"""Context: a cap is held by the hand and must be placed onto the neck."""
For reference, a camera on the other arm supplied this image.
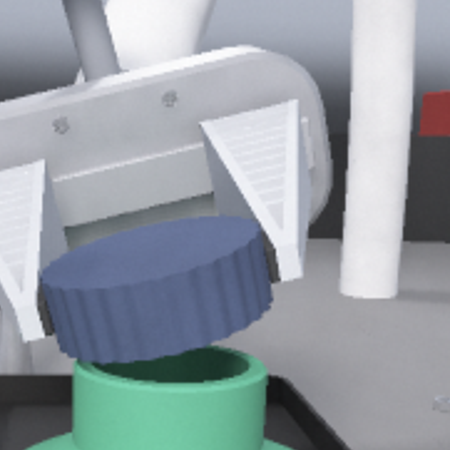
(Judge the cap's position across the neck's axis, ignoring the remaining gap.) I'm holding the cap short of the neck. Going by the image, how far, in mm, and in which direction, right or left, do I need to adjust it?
1 mm, right
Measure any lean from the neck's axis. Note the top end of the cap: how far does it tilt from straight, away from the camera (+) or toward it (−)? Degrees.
-7°
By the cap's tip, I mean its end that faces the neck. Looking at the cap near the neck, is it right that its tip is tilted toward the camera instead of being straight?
No
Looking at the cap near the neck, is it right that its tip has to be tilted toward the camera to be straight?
Yes
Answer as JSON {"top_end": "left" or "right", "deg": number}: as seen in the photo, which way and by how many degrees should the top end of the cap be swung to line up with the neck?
{"top_end": "right", "deg": 14}
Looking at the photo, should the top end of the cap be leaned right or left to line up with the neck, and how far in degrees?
Right, 14°
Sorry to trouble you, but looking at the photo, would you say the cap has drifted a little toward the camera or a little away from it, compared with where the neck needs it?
away
